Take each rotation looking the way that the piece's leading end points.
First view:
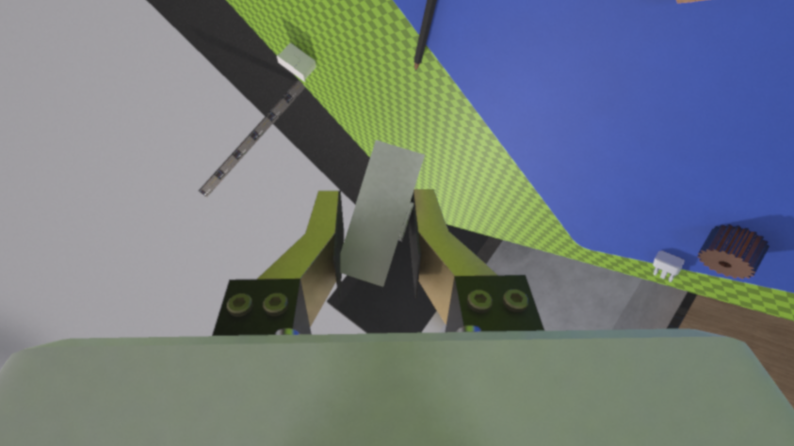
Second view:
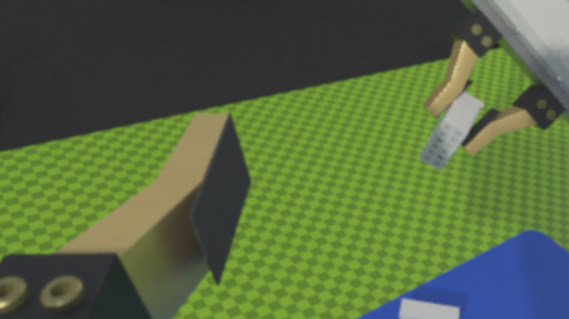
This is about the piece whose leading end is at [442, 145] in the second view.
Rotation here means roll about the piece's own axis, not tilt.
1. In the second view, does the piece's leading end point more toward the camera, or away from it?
Toward
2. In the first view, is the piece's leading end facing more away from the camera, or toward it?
Away
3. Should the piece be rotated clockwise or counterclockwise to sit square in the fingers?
Counterclockwise
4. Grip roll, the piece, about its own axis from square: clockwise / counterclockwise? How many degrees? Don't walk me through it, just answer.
Clockwise, 18 degrees
